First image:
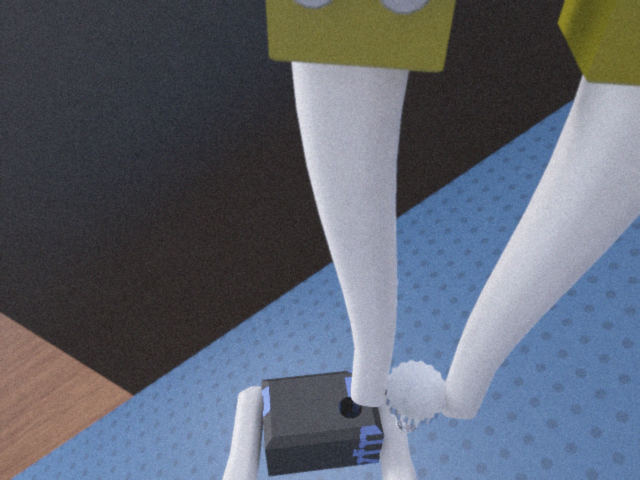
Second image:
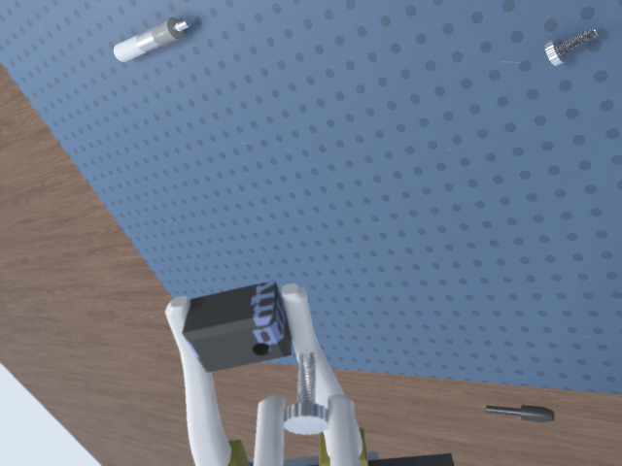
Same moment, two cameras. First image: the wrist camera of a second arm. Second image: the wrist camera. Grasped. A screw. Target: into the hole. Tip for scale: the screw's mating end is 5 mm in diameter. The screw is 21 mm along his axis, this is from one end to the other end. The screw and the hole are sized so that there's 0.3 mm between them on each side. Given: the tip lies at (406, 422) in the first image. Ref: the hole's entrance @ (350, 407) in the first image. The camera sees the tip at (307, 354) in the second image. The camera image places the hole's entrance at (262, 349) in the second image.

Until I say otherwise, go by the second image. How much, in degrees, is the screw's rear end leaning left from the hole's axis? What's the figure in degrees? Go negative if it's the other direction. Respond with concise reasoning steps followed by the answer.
Tip at (307, 354)
20 mm back along its center line: (306, 423)
If it were straight, that would be at (308, 415)
The difference has a component of 1.4 px left
At about 3.88 px/mm, that's 1.4 / 3.88 = 0.4 mm
Its rear end leans asin(0.4 / 20) = 1° that way, so its tip points right
So: 1
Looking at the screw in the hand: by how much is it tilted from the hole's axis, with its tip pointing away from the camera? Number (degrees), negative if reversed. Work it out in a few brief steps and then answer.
If it were straight, the screw would be seen about 49° from end-on
It's seen about 60° from end-on
Its rear end leans 60 - 49 = 11° away from the camera, so its tip points toward the camera
So: -11
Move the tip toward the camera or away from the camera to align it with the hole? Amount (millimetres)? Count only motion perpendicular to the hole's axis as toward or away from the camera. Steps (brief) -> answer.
The second image: tip at (307, 354), hole at (262, 349)
The first image: tip at (406, 422), hole at (350, 407)
Let g be the gap along the axis, d the offset away from the second image's camera, and s the offset to the right in the second image
s ≈ 13.1 mm
In the second image it looks 0.8 mm out along the axis: 0.75 g + 0.66 d - 0.04 s = 0.8
In the first image it looks -1.6 mm out along the axis: 0.49 g - 0.87 d - 0.06 s = -1.6
Solving: g = 0.6 mm, d = 1.3 mm
So: toward, 1.3 mm
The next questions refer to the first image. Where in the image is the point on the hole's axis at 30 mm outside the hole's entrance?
(358, 328)
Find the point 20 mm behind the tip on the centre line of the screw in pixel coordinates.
(415, 390)
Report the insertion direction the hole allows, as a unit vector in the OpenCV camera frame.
[-0.01, 0.73, 0.68]
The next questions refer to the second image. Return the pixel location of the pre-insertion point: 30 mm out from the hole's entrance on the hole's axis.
(254, 446)
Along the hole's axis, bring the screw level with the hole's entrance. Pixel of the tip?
(307, 353)
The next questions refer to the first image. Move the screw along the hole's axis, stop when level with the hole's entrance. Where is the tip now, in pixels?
(406, 423)
